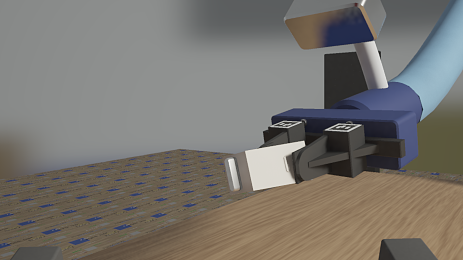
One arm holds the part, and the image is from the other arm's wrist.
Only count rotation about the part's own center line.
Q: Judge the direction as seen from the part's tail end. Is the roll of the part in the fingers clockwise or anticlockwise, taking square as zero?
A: clockwise
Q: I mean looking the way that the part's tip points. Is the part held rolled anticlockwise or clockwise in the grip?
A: clockwise
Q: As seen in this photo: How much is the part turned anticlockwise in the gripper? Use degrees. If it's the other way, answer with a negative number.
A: 17
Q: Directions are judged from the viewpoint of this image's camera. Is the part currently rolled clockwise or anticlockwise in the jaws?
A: anticlockwise
